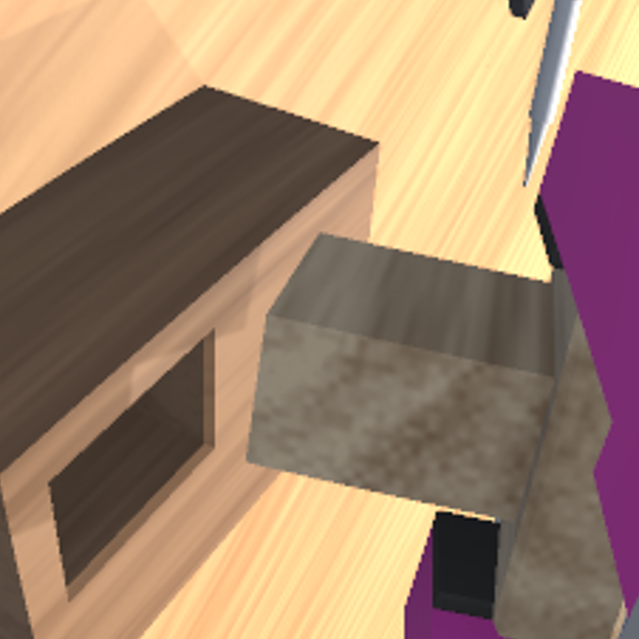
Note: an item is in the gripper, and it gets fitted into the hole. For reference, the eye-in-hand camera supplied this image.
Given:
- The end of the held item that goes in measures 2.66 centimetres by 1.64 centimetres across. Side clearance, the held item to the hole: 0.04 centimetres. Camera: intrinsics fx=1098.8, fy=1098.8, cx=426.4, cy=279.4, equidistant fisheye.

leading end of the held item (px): x=284, y=338
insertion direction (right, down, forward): [-0.90, -0.34, 0.28]
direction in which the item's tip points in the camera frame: [-0.98, -0.21, 0.03]
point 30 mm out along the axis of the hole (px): x=383, y=579
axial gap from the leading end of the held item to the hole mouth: 9.3 mm
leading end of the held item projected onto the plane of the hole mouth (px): x=213, y=309
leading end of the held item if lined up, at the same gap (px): x=211, y=498

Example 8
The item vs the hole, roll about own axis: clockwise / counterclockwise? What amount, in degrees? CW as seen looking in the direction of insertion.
15 degrees clockwise

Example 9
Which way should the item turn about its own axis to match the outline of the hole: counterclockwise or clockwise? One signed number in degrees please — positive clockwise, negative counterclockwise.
-15

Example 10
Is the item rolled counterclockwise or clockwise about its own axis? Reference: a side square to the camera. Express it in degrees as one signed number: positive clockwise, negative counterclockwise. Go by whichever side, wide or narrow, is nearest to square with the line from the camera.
-25

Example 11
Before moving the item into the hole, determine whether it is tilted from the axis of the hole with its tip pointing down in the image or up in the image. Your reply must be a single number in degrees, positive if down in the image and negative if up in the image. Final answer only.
+11

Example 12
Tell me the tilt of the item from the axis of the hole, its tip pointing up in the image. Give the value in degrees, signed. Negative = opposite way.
-11

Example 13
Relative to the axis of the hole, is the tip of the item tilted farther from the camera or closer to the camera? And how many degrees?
13 degrees closer
